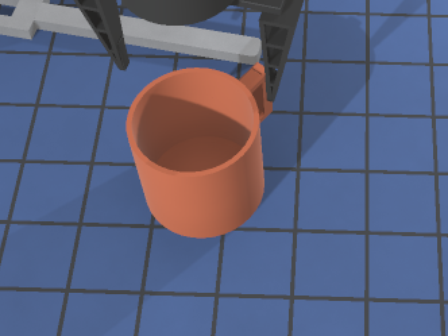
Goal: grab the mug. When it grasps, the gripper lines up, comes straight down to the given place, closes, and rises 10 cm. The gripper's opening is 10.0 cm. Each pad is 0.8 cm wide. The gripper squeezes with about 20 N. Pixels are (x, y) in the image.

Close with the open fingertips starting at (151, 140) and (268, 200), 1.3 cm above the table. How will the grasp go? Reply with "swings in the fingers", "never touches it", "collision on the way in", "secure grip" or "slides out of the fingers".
secure grip
